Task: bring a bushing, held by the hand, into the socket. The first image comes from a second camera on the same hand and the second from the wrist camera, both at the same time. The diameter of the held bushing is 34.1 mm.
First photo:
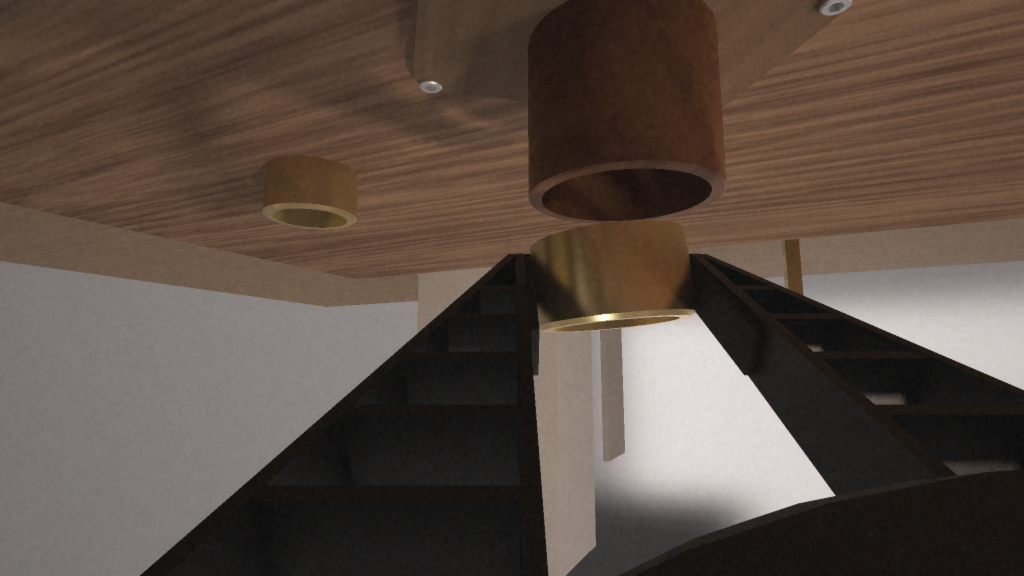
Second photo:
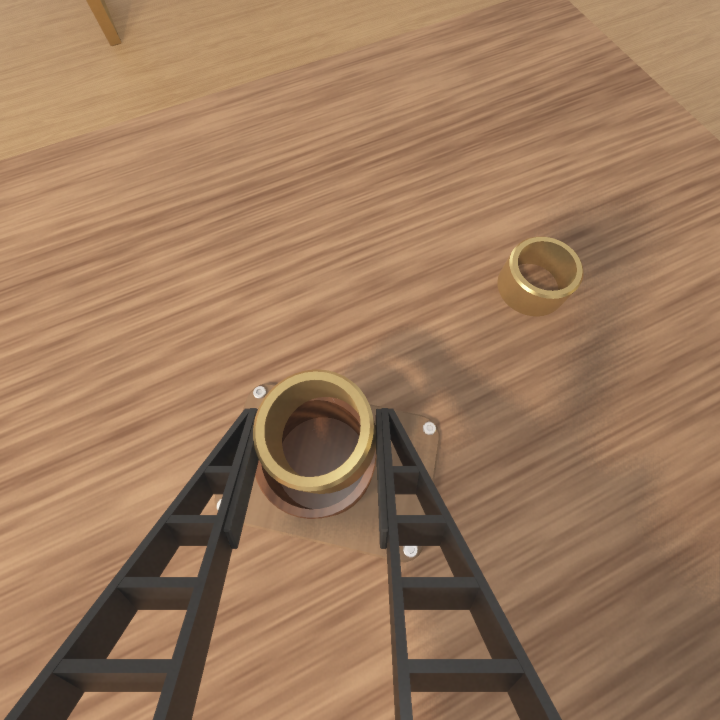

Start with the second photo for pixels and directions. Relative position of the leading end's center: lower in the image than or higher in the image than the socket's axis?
Higher

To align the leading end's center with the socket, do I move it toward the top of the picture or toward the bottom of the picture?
Down
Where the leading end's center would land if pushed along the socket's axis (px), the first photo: (604, 203)
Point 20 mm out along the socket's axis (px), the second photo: (307, 442)
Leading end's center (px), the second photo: (323, 437)

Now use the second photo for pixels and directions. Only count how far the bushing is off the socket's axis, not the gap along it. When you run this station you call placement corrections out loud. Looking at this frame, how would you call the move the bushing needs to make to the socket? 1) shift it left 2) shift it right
1
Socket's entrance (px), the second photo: (314, 452)
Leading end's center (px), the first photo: (605, 241)
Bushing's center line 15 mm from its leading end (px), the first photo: (613, 308)
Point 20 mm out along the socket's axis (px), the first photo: (627, 288)
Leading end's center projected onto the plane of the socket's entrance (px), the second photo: (325, 442)
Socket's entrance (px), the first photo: (624, 198)
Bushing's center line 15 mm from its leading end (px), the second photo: (314, 428)
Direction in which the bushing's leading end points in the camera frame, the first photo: [-0.09, -0.99, 0.15]
